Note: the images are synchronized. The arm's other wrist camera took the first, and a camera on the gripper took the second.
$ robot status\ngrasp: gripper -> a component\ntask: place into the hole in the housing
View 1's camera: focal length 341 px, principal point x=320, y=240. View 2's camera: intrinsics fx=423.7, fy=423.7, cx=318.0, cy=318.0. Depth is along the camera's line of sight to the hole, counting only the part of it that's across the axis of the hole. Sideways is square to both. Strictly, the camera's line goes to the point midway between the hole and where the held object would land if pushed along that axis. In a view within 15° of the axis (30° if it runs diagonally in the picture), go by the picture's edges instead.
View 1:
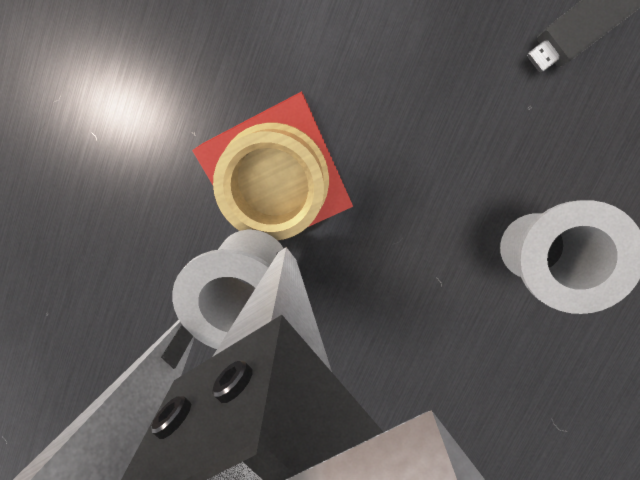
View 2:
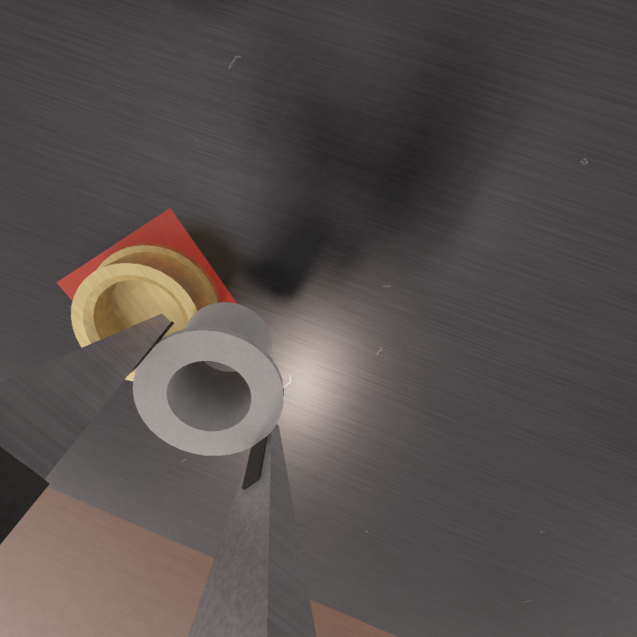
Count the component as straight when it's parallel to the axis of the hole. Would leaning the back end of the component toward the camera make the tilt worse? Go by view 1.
No
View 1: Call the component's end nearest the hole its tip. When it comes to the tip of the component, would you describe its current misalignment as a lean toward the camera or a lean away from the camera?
Toward
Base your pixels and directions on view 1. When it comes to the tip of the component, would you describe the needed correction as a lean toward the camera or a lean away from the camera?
Away
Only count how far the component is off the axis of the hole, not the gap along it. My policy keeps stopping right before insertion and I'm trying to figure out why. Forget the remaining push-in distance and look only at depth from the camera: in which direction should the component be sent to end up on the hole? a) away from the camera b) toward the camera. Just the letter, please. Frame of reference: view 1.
b
